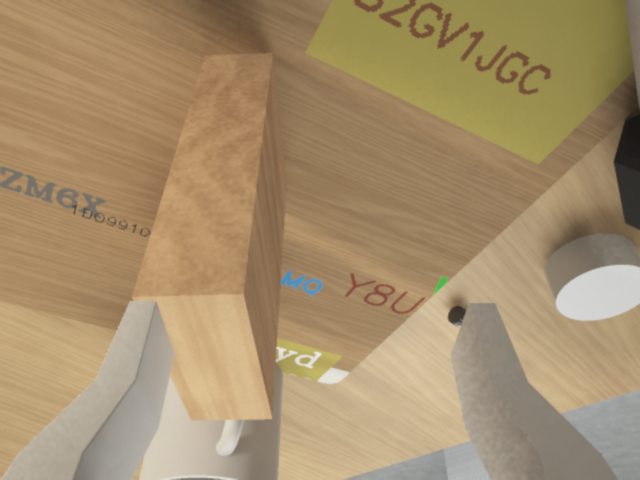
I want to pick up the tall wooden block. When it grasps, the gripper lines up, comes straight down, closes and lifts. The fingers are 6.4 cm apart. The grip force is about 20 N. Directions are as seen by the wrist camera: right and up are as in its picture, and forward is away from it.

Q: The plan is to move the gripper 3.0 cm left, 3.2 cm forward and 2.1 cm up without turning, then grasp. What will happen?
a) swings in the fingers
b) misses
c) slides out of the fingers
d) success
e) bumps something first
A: d
